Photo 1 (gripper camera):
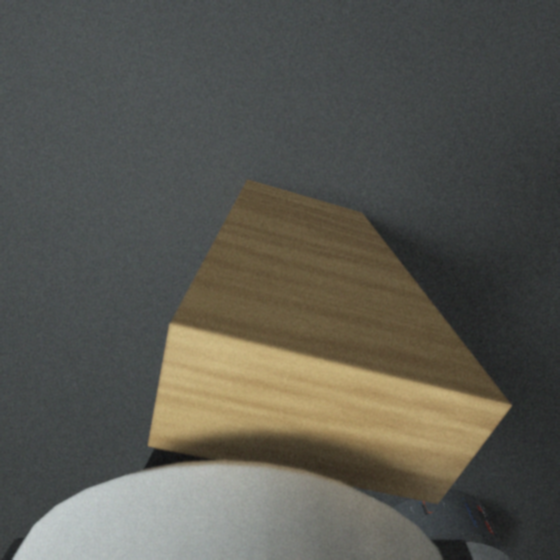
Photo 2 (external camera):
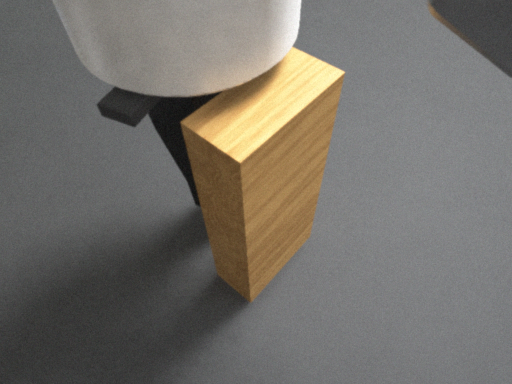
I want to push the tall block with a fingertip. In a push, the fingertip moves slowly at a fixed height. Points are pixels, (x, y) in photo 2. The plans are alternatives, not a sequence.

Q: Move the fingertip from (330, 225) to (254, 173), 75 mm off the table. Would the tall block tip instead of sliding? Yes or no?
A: Yes

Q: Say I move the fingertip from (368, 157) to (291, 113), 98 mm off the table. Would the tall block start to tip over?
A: Yes.
